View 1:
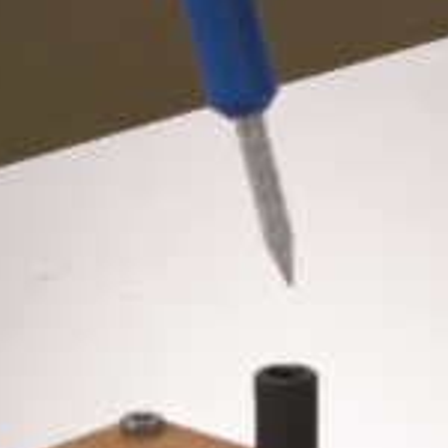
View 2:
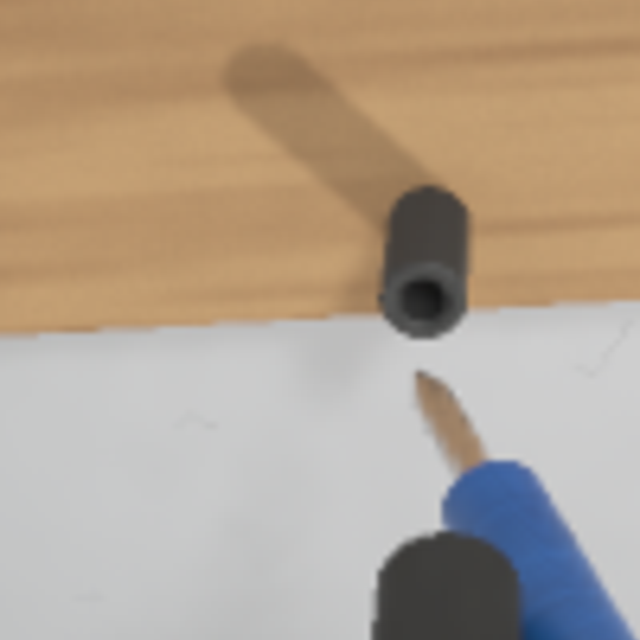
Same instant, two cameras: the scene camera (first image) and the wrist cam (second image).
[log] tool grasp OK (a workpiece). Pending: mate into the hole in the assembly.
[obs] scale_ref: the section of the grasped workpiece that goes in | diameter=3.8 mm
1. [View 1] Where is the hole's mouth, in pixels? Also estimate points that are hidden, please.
(285, 371)
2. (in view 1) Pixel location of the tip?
(291, 287)
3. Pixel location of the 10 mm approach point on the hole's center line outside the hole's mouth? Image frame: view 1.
(284, 294)
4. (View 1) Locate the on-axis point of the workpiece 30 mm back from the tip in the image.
(231, 48)
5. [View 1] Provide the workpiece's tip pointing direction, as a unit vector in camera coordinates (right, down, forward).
[0.24, 0.97, 0.07]
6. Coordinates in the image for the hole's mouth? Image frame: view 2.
(422, 302)
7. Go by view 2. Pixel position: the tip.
(417, 370)
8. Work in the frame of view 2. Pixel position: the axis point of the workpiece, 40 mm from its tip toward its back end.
(555, 616)
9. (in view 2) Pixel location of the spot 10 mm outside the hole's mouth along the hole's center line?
(418, 357)
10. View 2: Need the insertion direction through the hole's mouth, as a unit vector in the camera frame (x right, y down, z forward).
[0.00, -0.46, 0.89]
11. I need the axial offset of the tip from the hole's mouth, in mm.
11 mm
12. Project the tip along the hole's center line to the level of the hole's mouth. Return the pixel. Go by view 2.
(422, 312)
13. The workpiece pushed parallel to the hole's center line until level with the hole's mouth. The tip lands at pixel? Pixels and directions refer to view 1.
(292, 369)
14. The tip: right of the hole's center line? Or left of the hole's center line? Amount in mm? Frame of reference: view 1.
Right, 1 mm
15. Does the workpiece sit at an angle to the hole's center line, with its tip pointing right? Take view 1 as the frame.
Yes
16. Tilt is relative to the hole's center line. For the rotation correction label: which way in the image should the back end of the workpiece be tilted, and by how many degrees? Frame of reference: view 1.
Right, 13°
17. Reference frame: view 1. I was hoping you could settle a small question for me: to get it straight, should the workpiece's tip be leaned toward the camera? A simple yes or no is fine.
No
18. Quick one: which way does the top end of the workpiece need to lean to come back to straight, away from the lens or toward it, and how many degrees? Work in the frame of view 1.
Toward the lens, 12°
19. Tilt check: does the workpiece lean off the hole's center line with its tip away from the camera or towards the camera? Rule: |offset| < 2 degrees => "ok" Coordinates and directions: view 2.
Away
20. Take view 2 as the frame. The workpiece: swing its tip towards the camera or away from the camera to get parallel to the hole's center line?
Towards
